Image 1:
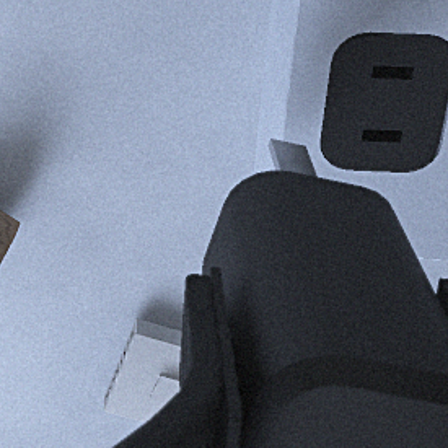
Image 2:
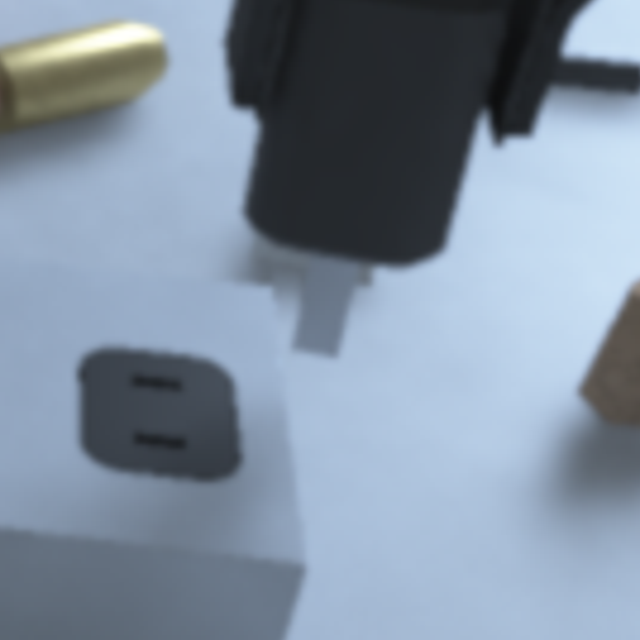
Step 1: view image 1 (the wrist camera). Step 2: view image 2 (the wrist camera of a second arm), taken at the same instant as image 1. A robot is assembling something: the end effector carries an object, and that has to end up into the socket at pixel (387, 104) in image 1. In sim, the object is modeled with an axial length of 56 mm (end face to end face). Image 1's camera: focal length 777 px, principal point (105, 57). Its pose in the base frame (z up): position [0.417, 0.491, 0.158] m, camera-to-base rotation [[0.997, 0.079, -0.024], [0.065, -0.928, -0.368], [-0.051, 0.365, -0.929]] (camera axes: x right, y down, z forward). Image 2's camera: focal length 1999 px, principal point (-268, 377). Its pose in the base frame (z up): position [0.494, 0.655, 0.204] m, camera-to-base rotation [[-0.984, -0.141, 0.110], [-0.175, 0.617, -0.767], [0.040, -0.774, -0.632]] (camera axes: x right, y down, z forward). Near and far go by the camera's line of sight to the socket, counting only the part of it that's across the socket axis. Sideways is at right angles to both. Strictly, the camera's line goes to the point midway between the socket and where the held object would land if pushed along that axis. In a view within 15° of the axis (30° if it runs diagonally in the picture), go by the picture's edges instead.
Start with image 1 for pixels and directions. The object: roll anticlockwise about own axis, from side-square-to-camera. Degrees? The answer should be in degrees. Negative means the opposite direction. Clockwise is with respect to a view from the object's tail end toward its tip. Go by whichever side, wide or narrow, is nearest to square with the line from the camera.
-32
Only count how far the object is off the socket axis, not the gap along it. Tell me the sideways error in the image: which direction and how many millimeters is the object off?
Left, 23.0 mm
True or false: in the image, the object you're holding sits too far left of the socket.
True
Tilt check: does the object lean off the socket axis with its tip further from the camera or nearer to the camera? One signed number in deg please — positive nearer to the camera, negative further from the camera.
+4
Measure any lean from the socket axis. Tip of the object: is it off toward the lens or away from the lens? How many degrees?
Toward the lens, 4°
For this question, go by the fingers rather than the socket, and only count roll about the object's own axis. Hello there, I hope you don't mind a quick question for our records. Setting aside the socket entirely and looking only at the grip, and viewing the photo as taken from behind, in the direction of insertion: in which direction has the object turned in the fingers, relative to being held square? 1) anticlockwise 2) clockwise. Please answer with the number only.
2
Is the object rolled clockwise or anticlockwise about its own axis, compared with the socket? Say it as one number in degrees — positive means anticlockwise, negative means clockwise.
-12
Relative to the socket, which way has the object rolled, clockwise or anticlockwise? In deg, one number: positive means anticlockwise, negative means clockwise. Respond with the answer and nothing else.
-12
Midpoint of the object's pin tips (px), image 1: (274, 174)
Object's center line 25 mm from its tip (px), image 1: (303, 271)
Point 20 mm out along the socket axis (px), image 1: (423, 158)
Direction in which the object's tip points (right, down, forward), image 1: [0.03, -0.44, 0.90]
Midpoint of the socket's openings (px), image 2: (158, 411)
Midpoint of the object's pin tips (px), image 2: (318, 329)
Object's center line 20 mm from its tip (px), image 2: (347, 204)
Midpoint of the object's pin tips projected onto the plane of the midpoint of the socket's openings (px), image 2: (303, 384)
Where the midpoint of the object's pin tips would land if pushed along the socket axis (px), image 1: (266, 147)
